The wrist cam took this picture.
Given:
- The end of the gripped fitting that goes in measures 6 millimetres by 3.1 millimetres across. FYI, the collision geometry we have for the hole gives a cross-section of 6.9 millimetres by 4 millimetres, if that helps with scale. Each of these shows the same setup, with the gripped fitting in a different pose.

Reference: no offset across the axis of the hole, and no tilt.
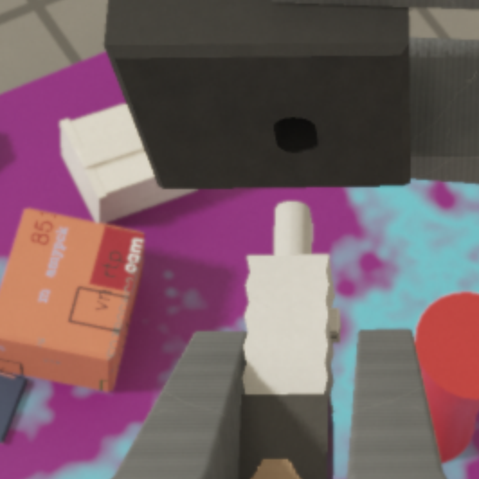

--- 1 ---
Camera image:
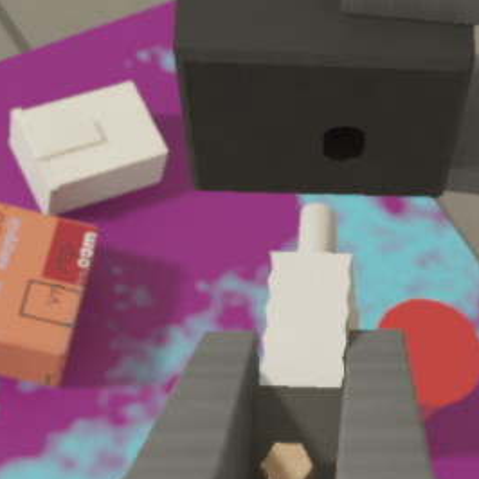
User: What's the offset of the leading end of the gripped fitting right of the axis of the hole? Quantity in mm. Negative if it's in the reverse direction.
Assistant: -2.2
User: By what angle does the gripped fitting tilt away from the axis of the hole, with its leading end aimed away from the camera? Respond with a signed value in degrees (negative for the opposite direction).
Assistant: 4
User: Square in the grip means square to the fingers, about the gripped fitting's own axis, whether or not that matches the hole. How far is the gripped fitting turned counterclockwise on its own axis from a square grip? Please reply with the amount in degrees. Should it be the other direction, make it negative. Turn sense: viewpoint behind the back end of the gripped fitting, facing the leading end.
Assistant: 0
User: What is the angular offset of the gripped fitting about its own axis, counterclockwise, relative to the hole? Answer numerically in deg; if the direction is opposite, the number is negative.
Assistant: 5
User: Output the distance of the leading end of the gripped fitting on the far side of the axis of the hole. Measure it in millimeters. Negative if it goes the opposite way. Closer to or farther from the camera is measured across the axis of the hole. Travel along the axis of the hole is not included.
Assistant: 0.0
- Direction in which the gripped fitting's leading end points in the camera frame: [0.03, -0.89, 0.46]
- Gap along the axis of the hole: 8.0 mm

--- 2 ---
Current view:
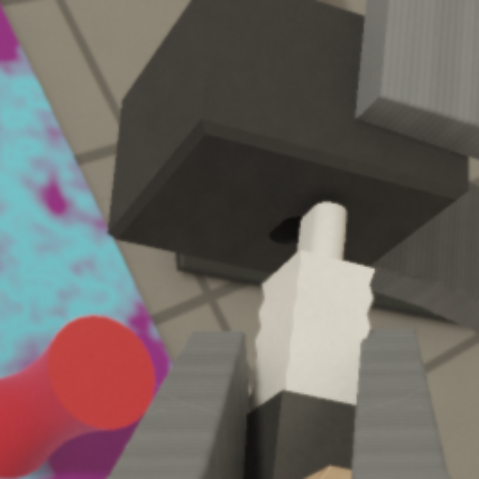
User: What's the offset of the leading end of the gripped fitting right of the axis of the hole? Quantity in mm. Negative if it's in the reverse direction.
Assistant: 2.6
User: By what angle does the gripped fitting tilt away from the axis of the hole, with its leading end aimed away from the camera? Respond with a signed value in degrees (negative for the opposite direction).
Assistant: -1
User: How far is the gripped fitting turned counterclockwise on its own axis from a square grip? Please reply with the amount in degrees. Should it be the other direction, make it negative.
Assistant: -26
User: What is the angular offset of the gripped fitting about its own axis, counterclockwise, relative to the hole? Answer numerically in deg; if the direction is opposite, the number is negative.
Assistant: 3
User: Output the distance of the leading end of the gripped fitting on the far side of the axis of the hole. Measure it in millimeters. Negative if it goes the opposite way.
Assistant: -6.1
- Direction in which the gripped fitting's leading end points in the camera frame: [0.07, -0.92, 0.39]
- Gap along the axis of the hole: 1.1 mm

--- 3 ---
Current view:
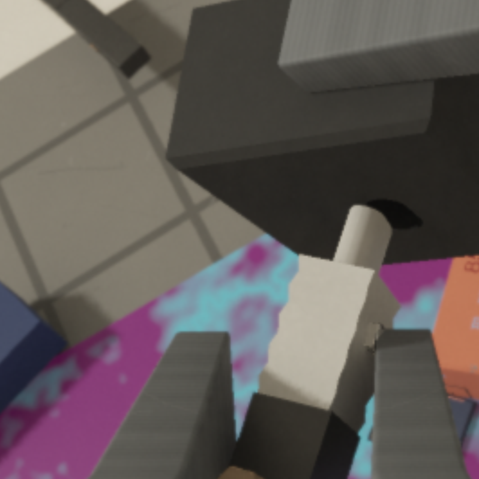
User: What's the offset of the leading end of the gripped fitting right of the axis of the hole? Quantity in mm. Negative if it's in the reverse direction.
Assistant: -1.9
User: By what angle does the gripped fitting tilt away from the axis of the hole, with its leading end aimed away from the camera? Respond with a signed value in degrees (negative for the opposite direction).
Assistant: -5
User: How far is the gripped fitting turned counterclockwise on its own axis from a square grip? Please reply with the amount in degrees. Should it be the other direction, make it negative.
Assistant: 14
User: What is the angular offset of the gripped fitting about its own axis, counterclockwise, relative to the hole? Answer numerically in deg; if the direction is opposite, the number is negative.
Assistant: -14
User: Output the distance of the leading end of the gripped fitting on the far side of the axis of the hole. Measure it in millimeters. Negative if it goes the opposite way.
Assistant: 0.3
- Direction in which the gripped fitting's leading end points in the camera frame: [0.28, -0.92, 0.28]
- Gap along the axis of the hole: 0.5 mm

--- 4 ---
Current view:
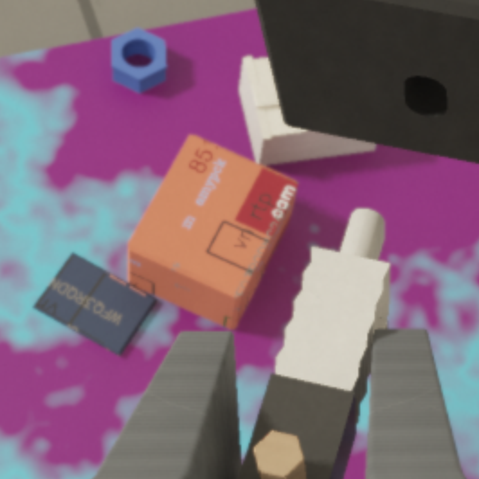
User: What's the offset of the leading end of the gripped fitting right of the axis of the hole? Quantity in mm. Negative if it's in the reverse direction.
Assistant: -1.9
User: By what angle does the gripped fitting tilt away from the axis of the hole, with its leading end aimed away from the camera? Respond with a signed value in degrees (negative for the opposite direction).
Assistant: 6
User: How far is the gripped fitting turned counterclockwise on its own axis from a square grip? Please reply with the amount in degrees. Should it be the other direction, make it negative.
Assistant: -2
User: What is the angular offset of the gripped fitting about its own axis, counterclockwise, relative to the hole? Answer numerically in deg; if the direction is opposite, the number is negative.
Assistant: -2
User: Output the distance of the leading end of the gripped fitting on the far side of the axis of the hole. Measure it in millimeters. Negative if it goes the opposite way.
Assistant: 8.0
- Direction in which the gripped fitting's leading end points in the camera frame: [0.23, -0.85, 0.48]
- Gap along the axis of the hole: 10.3 mm

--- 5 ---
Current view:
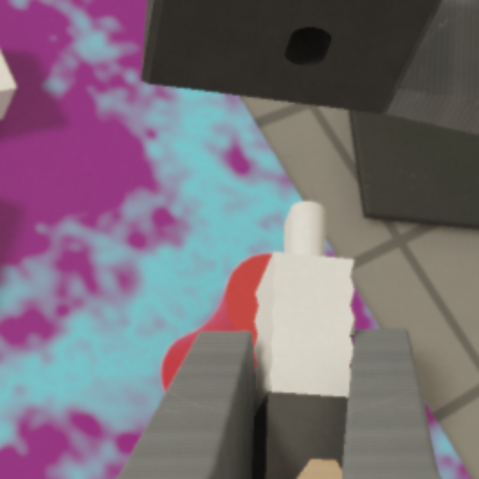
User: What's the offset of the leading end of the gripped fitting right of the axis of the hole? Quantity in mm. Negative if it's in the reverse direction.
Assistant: 0.0
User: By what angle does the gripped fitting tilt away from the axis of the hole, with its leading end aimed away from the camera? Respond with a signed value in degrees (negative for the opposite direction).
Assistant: 0
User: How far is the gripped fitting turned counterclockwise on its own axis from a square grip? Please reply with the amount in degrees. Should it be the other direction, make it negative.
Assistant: -16
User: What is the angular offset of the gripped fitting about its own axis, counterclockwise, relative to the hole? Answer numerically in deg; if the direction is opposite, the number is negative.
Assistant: 0
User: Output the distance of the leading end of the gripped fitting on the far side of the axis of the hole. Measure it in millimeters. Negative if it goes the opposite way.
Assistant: 0.2
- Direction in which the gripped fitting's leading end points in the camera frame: [-0.02, -0.92, 0.39]
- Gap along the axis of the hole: 18.2 mm

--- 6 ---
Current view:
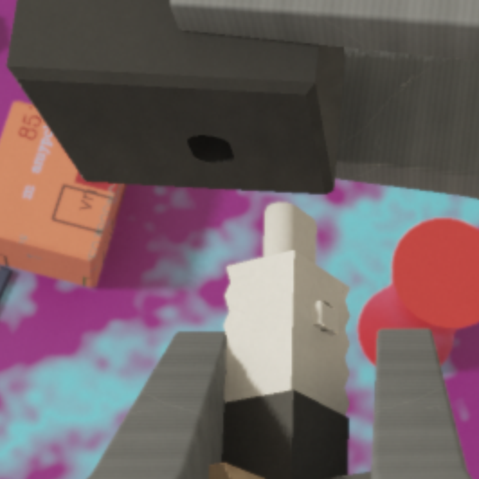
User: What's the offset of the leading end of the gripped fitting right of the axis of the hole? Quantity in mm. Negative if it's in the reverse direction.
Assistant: 7.9
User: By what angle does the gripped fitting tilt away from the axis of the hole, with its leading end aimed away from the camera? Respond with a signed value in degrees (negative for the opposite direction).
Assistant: 7
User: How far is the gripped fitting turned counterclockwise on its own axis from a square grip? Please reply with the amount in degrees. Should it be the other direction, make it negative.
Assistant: 28
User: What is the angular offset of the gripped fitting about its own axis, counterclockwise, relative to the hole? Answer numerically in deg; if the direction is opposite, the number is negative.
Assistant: 28
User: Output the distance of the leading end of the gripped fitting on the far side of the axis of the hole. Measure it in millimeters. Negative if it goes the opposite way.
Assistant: -1.6
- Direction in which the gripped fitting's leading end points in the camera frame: [-0.02, -0.92, 0.39]
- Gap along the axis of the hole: 6.2 mm

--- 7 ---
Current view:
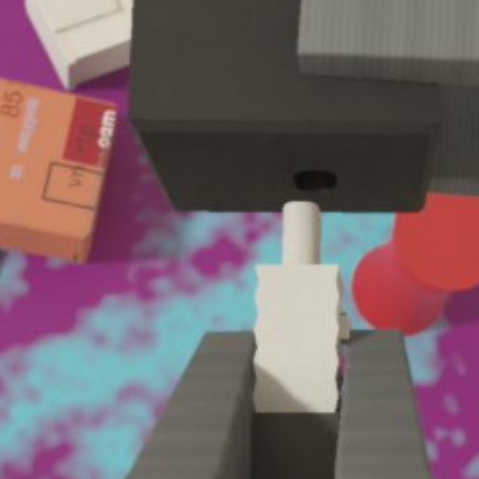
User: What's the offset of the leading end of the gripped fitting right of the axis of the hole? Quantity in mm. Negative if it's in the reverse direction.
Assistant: -1.1
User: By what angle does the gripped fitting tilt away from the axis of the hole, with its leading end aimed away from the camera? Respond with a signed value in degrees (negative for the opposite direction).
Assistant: 0
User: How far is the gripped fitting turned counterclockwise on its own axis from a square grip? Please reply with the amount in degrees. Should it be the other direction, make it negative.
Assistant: 0
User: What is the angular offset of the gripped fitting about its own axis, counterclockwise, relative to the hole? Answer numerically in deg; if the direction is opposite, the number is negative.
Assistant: 2
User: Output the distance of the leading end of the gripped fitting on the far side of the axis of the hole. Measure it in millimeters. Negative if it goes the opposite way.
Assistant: -4.1
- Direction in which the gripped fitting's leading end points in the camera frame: [-0.01, -0.98, 0.22]
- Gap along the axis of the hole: 4.0 mm
